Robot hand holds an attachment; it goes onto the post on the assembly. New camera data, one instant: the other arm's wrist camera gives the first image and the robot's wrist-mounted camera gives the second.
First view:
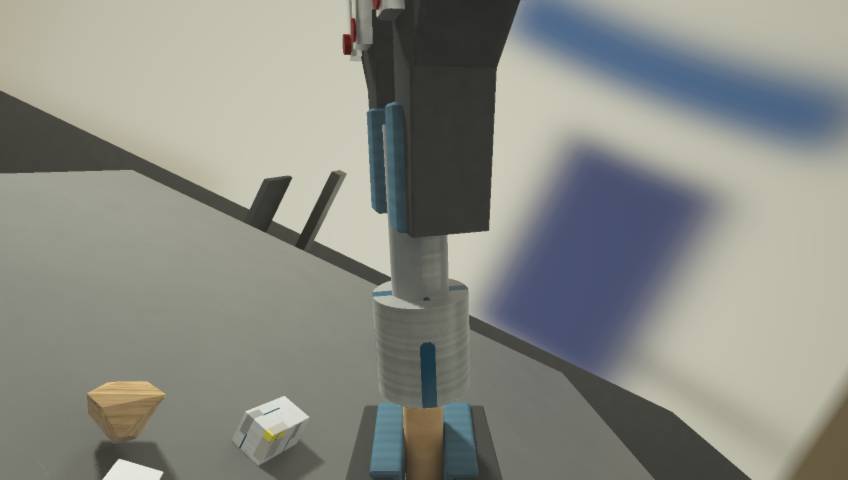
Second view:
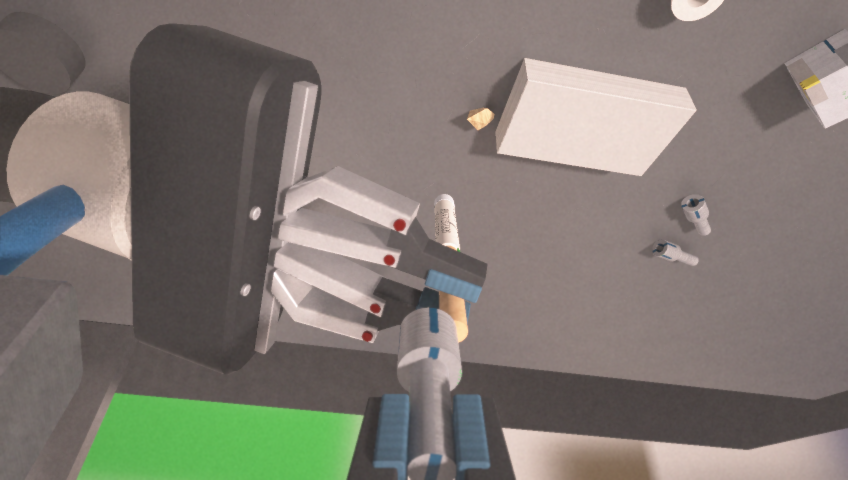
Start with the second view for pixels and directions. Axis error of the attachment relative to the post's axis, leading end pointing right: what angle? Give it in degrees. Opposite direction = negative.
-1.3

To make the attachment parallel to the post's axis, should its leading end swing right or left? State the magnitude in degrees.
right, 1.3°

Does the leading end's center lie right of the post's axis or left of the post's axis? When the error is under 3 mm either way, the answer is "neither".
left

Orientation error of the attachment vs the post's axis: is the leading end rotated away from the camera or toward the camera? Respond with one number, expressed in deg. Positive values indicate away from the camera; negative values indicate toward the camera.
0.5

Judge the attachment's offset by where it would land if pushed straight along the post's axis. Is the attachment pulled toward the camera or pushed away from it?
pulled

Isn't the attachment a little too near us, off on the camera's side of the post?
Yes
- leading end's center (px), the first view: (424, 382)
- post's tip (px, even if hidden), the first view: (421, 369)
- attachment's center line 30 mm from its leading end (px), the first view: (418, 249)
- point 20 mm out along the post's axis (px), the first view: (419, 291)
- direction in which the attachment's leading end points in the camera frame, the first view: [0.04, 0.97, 0.22]
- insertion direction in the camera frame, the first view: [0.02, 0.97, 0.24]
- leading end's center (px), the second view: (428, 331)
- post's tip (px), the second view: (454, 331)
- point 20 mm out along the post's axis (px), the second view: (457, 370)
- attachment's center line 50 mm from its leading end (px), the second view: (431, 454)
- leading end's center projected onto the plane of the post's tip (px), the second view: (428, 327)
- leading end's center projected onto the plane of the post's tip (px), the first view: (424, 392)

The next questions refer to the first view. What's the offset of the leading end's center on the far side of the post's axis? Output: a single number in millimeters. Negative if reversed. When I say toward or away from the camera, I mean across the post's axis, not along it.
-9.5

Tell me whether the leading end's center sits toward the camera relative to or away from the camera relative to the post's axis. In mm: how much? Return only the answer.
toward, 9.5 mm
